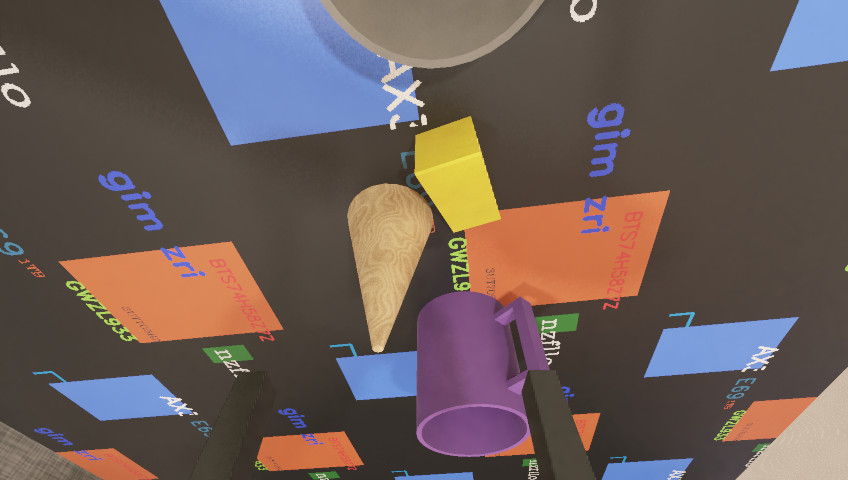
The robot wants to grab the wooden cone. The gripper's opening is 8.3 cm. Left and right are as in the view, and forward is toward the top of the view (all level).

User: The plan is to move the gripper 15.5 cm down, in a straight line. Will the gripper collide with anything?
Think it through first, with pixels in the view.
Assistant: Path of the gripper's tip: (398, 382) to (408, 159)
Height above the table: 15.2 cm to -0.3 cm
After 11.9 cm, a finger hits the wedge at (482, 179).
Answer: Yes
